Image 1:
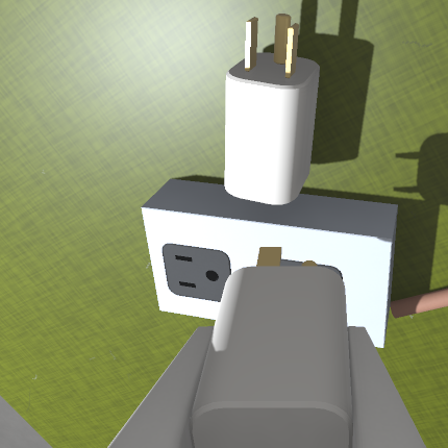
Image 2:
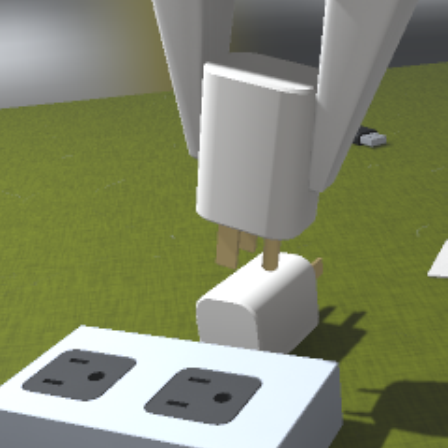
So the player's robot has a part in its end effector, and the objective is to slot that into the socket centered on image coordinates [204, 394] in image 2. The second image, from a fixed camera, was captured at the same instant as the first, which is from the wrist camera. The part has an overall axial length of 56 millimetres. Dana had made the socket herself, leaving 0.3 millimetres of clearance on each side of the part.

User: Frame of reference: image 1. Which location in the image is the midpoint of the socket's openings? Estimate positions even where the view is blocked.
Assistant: [305, 289]
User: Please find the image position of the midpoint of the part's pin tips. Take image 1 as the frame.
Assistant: [289, 265]
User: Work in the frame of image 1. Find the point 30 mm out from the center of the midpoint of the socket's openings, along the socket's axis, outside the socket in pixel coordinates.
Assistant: [281, 352]
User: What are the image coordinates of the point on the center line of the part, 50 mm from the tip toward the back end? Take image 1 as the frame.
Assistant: [274, 419]
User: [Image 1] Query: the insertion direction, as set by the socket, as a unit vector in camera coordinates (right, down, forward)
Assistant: [0.21, -0.43, 0.88]
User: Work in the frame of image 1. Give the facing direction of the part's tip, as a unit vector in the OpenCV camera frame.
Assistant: [0.00, -0.43, 0.90]
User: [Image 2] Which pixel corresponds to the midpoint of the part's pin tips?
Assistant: [251, 262]
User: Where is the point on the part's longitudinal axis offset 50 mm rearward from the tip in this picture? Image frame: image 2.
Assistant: [268, 94]
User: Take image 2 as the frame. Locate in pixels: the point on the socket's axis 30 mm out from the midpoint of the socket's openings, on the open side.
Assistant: [188, 298]
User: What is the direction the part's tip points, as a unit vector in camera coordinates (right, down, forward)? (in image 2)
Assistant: [-0.13, 0.82, 0.56]
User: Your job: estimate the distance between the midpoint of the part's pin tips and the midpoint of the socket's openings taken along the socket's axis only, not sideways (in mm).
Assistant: 27 mm
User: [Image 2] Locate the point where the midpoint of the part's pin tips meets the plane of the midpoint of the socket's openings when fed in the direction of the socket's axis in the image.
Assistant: [260, 341]
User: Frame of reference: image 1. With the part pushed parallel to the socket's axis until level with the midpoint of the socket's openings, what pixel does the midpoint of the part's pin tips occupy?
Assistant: [310, 216]
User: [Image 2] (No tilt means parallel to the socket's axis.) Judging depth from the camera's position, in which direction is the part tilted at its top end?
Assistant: Toward the camera's position
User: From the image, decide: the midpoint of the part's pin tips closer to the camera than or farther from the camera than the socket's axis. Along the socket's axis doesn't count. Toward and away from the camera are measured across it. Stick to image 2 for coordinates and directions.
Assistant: farther
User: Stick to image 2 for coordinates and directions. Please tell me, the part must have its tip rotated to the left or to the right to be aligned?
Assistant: To the right.
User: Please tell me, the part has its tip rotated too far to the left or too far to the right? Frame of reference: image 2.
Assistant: Too far to the left.
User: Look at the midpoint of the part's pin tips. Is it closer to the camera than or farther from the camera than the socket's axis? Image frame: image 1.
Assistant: closer
